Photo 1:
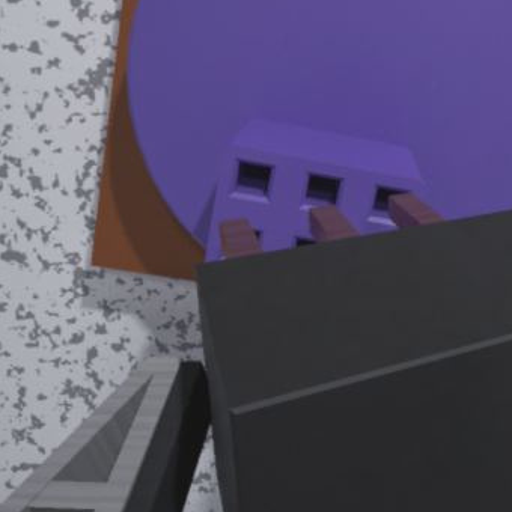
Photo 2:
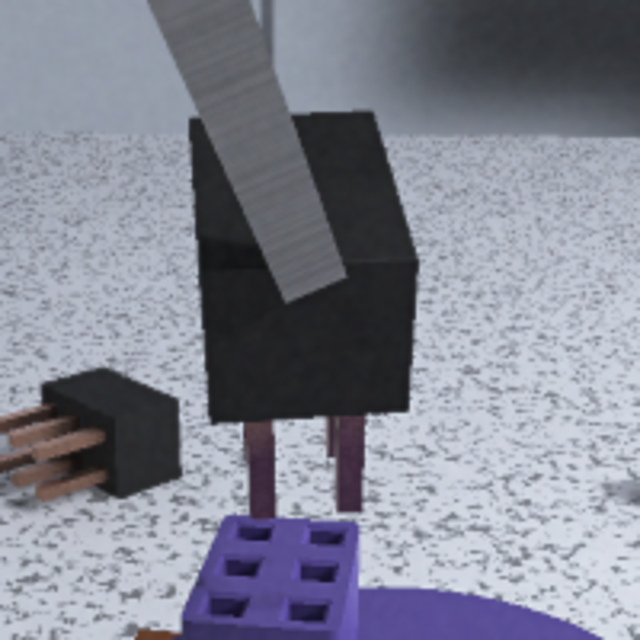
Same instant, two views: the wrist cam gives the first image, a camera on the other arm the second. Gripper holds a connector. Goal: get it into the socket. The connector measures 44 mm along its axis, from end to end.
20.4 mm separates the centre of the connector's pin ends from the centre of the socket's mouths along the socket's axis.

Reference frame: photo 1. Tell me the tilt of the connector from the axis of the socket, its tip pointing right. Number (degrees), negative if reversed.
-18
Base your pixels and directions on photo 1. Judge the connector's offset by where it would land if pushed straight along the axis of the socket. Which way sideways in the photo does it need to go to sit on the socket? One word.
left
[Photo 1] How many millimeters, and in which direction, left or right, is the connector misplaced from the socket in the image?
1.6 mm, right
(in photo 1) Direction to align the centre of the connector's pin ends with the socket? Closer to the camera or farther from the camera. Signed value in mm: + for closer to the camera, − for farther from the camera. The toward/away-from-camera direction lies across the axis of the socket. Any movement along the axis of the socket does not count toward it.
-3.1
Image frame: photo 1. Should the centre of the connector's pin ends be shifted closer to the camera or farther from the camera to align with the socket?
Farther
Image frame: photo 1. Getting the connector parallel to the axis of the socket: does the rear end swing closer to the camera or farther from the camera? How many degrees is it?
0 degrees
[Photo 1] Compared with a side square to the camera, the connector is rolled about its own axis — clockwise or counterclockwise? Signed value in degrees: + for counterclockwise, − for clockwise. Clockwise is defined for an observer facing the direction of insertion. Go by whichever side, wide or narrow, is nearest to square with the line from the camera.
-28
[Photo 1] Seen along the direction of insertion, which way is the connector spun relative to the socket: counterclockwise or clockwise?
It's spun counterclockwise.
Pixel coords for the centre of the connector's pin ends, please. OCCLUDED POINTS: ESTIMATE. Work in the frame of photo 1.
[323, 256]
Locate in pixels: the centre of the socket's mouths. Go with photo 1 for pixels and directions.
[315, 225]
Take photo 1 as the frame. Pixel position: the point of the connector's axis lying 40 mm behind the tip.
[451, 443]
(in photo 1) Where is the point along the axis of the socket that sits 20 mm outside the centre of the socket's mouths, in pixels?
[309, 274]
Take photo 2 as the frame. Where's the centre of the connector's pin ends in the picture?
[297, 451]
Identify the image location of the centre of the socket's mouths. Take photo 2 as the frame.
[277, 567]
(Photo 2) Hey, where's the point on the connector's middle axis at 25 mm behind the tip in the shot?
[295, 310]
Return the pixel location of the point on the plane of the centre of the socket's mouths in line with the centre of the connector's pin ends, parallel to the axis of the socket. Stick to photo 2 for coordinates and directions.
[296, 573]
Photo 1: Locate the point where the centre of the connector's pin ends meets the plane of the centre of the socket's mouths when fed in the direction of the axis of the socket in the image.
[326, 209]
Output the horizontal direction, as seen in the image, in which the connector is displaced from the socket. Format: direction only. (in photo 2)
right
